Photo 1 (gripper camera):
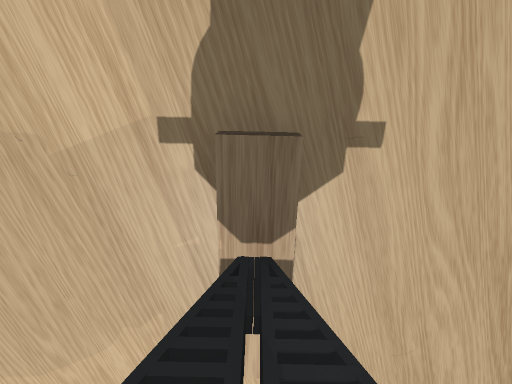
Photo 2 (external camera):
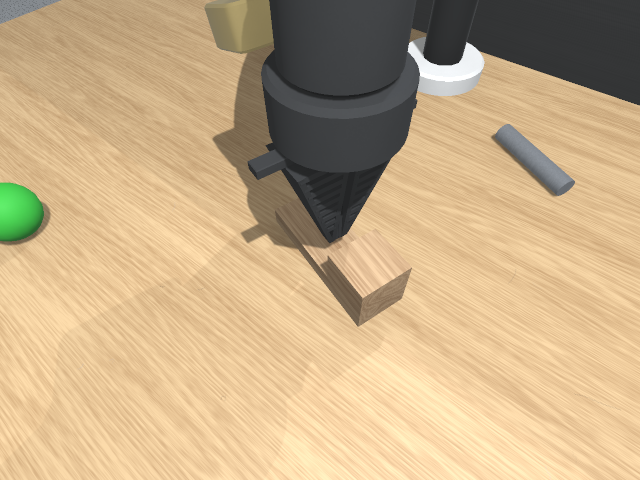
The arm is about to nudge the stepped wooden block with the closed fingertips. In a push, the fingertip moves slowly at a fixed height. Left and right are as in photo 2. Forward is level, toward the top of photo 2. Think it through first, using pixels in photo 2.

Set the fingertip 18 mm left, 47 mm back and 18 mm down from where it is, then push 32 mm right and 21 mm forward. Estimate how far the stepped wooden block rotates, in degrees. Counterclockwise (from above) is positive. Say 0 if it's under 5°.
Center of mass: [346, 259]
Path: [309, 307] to [355, 279]
Looking along the push, its line passes 16 mm right of the center of mass.
Pushing on the right turns it counterclockwise.
Answer: 24
